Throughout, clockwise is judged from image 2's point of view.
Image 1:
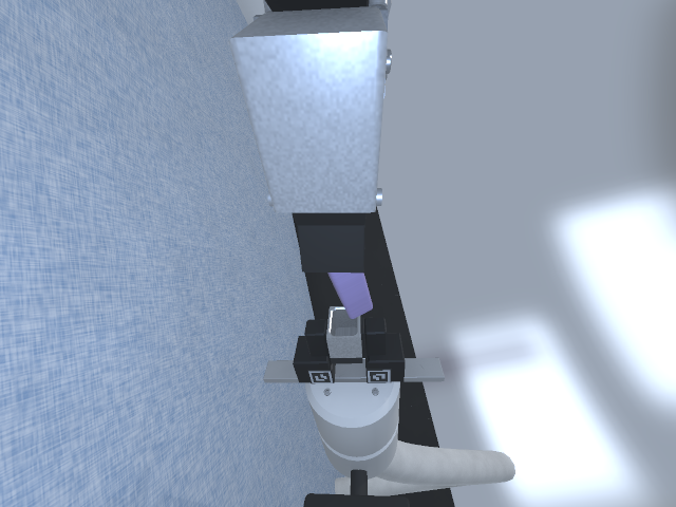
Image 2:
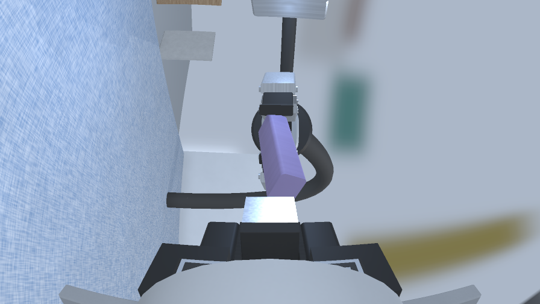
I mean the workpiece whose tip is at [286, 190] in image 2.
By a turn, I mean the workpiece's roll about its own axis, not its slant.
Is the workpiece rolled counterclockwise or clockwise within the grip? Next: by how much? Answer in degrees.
clockwise, 21°
